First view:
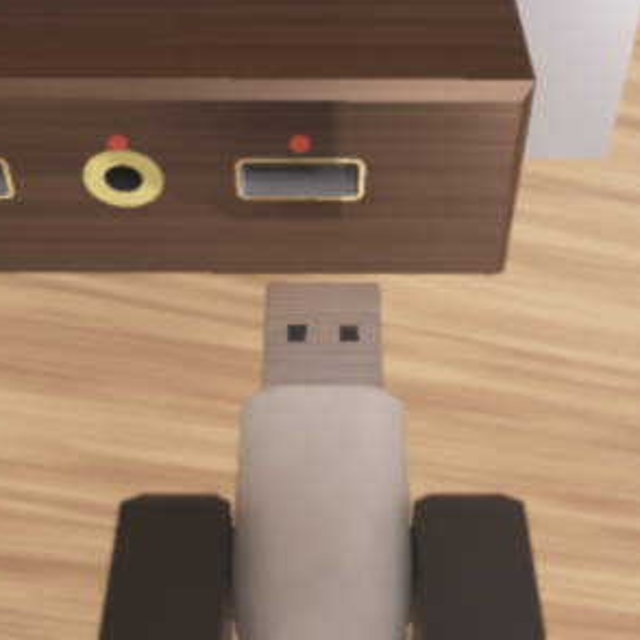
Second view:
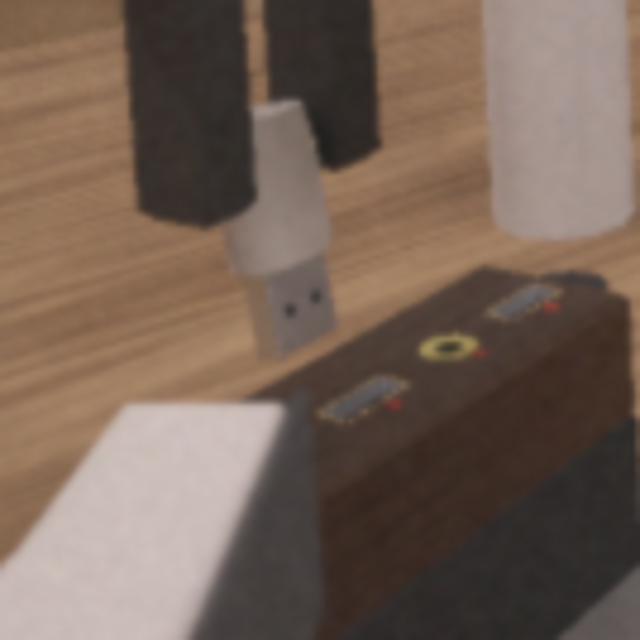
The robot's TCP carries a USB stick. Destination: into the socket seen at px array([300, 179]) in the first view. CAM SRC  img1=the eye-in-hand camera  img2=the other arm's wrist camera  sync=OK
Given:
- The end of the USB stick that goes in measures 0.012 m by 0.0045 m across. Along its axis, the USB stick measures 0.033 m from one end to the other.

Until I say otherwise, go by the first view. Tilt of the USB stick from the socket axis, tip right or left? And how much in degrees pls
0°
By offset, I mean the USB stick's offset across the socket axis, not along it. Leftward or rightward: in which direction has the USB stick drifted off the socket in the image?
Rightward
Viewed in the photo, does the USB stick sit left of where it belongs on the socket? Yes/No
No
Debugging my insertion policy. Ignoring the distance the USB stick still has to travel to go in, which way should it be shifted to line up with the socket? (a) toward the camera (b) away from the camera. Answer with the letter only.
a
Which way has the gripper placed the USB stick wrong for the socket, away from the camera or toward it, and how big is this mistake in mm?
Away from the camera, 9 mm.
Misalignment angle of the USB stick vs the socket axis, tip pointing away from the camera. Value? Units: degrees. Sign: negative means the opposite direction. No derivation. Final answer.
-10
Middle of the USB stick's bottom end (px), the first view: x=323, y=292
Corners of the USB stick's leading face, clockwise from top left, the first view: x=266, y=281, x=380, y=281, x=378, y=302, x=267, y=301
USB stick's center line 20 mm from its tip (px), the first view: x=322, y=490
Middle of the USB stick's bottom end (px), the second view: x=299, y=342
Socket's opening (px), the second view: x=364, y=398
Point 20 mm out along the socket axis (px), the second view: x=356, y=261
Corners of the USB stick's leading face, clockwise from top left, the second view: x=257, y=358, x=316, y=327, x=339, y=327, x=280, y=359
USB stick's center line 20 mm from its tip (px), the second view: x=272, y=204
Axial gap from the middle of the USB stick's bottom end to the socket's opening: 7 mm
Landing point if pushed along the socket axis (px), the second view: x=302, y=393
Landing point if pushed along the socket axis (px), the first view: x=323, y=237
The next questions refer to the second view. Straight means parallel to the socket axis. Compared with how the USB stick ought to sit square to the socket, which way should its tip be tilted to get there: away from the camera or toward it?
Away from the camera
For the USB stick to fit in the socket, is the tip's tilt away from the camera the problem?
No
